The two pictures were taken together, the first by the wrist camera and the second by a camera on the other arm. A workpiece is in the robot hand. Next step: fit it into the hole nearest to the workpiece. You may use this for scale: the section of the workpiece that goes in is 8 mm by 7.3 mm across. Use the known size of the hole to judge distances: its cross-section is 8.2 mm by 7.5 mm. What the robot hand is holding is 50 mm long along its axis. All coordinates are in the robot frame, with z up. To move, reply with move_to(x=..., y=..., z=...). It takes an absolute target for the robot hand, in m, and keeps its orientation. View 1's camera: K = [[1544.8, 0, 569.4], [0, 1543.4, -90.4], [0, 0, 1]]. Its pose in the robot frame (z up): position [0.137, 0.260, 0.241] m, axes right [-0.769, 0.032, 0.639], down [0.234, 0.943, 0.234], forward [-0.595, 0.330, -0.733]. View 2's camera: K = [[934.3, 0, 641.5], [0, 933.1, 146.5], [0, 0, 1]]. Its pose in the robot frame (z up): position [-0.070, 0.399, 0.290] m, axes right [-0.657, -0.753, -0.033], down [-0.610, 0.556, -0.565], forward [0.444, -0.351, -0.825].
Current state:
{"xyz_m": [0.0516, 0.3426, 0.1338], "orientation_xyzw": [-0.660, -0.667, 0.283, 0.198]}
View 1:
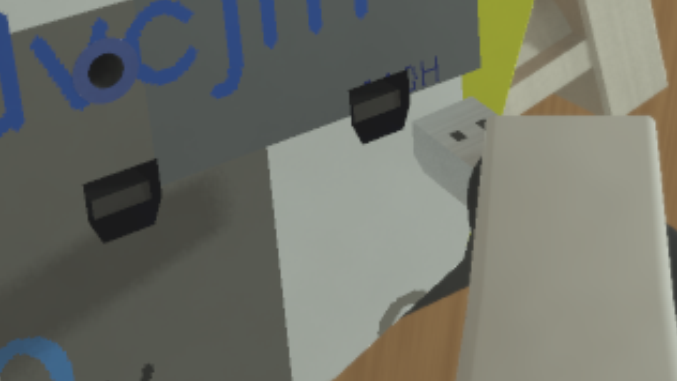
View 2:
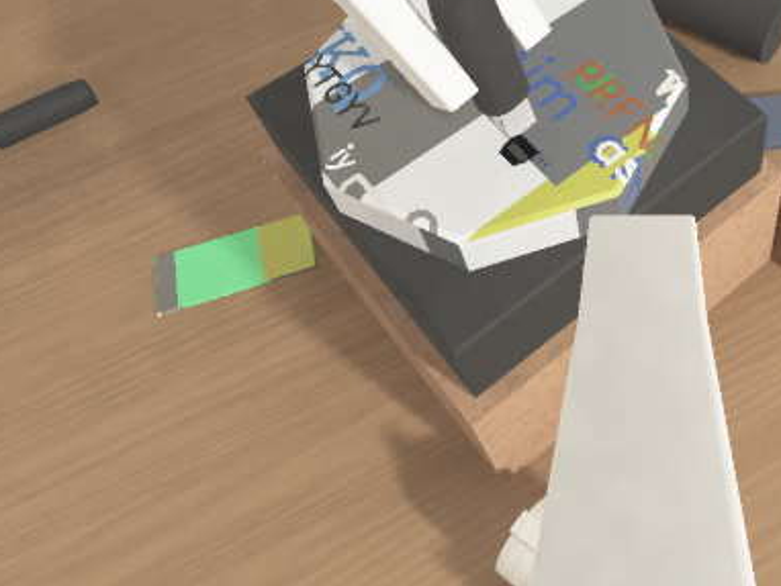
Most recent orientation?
[-0.660, -0.667, 0.283, 0.198]
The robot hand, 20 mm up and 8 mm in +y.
move_to(x=0.0516, y=0.3506, z=0.1538)
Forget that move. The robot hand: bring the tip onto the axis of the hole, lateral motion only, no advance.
move_to(x=0.0520, y=0.3435, z=0.1338)
